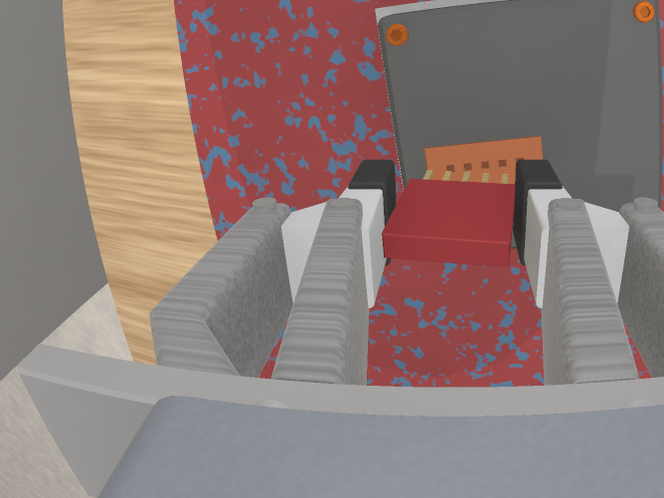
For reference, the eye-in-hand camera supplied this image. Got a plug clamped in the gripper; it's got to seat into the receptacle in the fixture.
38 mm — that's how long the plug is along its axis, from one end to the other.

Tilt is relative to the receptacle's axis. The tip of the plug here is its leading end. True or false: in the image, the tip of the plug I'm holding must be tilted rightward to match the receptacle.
False

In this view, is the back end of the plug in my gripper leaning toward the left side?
Yes

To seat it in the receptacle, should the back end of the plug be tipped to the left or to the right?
right

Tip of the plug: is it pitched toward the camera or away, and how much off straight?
Toward, 4°

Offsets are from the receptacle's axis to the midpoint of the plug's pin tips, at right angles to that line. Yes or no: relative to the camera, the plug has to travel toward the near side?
No

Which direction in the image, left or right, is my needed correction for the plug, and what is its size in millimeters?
Right, 5.0 mm

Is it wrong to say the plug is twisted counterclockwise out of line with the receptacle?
Yes

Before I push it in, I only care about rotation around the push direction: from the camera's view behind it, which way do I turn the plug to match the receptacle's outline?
Counterclockwise
